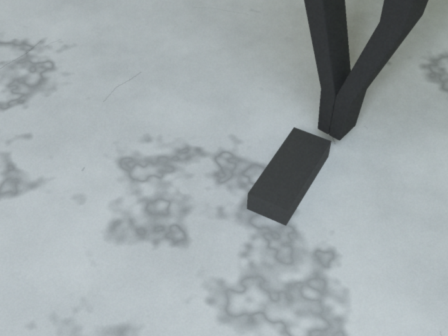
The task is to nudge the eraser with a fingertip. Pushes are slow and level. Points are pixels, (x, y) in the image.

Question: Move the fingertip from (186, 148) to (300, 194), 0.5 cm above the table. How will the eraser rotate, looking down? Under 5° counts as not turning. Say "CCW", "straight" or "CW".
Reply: CCW
